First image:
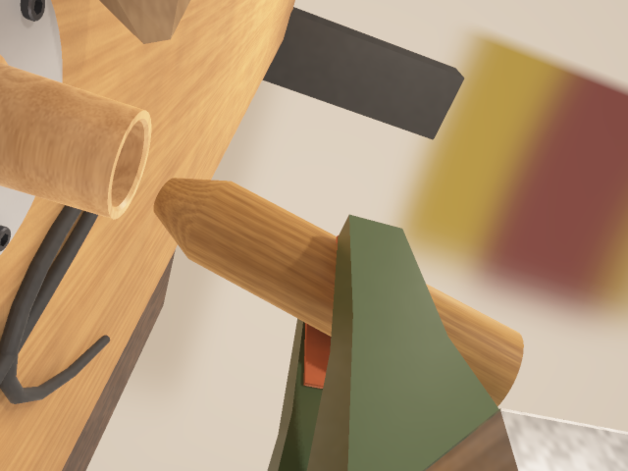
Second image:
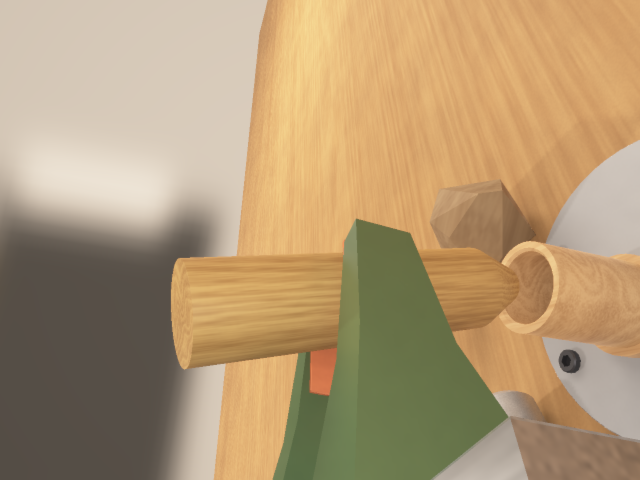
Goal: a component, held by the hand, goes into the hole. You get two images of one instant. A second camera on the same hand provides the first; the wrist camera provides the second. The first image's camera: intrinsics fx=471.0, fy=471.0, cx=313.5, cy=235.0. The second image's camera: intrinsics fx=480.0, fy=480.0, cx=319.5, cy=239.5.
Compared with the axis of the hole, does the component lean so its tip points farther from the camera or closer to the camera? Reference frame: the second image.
Farther
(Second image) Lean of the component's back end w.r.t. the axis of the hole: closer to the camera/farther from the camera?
Closer
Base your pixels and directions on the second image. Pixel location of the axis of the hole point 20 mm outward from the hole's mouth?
x=452, y=274
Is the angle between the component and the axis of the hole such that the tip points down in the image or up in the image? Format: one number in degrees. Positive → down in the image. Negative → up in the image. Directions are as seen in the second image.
-11
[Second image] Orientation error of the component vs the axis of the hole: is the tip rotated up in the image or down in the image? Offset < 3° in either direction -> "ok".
Up
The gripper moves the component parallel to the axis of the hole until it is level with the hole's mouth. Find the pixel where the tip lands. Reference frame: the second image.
x=534, y=290
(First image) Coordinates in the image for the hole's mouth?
x=131, y=165
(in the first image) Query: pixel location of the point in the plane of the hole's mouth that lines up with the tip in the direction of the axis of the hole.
x=124, y=183
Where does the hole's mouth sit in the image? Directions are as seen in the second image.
x=523, y=286
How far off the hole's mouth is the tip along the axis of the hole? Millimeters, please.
8.5 mm
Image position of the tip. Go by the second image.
x=504, y=284
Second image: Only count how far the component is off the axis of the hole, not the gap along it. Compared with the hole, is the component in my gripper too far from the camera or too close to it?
It's too close to the camera.
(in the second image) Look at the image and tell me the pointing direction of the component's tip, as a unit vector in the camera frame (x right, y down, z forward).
[0.89, -0.02, 0.46]
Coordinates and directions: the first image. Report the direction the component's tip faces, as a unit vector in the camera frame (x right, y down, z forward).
[-0.88, -0.47, 0.07]
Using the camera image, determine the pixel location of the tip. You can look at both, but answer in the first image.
x=166, y=196
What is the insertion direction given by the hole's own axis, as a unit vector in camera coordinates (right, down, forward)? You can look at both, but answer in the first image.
[-0.95, -0.29, -0.14]
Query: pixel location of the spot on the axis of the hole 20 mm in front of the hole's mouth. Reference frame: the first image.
x=226, y=195
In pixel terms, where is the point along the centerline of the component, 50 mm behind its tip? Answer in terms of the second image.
x=313, y=301
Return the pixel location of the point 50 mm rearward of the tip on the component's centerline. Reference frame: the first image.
x=383, y=312
